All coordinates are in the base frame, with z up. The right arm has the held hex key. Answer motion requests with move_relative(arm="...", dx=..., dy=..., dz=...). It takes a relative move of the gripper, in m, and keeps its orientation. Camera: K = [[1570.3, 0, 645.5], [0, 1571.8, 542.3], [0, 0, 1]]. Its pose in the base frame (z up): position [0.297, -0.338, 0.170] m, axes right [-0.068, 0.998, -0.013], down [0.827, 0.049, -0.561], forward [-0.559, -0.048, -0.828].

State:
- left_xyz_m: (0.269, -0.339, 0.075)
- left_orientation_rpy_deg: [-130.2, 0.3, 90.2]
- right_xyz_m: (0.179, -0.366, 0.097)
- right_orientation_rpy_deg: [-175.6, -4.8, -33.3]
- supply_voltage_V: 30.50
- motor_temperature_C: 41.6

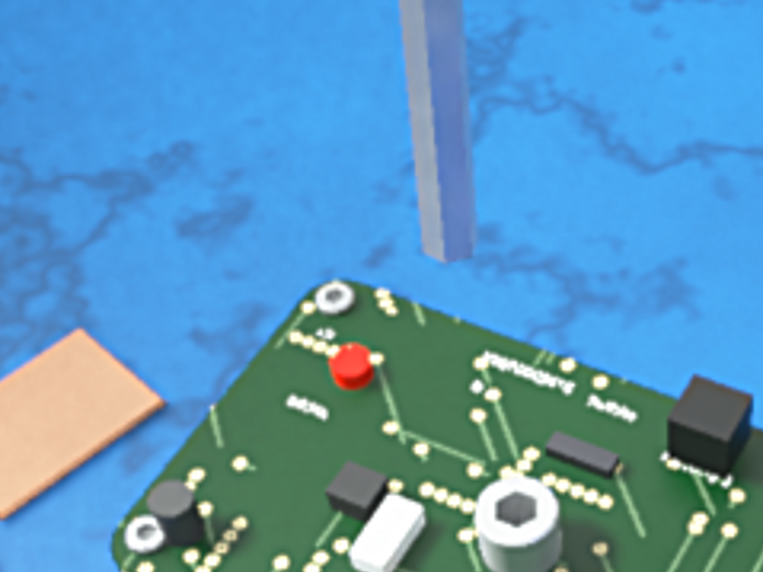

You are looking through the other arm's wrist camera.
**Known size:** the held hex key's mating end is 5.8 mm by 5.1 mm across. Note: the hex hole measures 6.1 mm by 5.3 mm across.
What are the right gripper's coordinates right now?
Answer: (0.179, -0.366, 0.097)

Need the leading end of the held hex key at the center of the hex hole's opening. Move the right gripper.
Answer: move_relative(arm="right", dx=0.002, dy=0.003, dz=-0.043)
